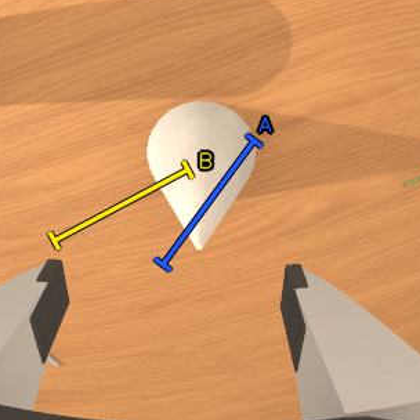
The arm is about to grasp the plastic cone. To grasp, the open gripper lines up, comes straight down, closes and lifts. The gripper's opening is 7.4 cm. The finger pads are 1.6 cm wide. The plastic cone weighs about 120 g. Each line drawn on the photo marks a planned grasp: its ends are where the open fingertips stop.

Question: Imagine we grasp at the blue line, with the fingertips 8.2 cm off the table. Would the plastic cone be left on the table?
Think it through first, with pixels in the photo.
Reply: Open fingertips: (162, 264) and (254, 140)
Way in: clear.
The fingers overlap it by 2.7 cm from their tips.
Width at the pads: 1.8 cm
Once gripped, the pads press on it about 15° from head-on.
Weight: about 120 g
Center of mass: (200, 171), 0.0 cm horizontally from the middle of where it's gripped
The pads can hold that.
Answer: No
